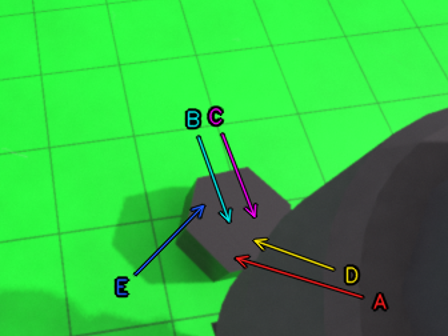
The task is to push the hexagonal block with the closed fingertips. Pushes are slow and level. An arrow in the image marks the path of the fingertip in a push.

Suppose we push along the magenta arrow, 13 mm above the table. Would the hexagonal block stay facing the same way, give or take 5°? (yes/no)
no
